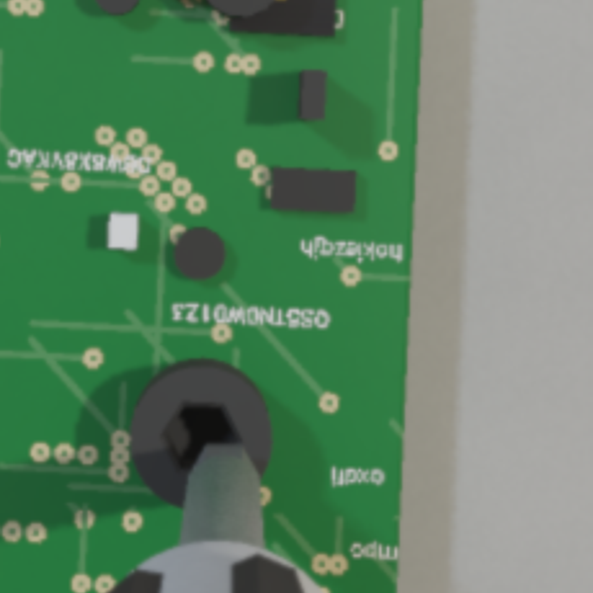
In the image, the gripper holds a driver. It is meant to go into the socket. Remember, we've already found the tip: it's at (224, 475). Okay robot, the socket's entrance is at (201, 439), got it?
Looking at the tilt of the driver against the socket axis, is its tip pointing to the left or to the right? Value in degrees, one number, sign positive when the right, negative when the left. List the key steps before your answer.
Tip at (224, 475)
30 mm back along its center line: (222, 532)
If it were straight, that would be at (227, 533)
The difference has a component of 5.2 px to the left
At about 13.31 px/mm, that's 5.2 / 13.31 = 0.4 mm
Its back end leans asin(0.4 / 30) = 1° that way, so its tip points to the right
Answer: 1
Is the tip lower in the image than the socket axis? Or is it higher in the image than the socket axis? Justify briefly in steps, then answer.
Tip at (224, 475), socket at (201, 439)
Gap along the axis ≈ 2.9 mm
Pushed straight in, it lands at (223, 470)
Its miss has a component of 31.8 px toward the bottom of the picture
Scale that way ≈ 11.45 px/mm
Offset = 31.8 / 11.45 = 2.8 mm
Answer: lower
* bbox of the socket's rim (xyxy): [166, 406, 235, 472]
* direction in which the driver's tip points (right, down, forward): [0.01, 0.08, 1.00]
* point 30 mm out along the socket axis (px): (200, 489)
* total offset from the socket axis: 3.4 mm
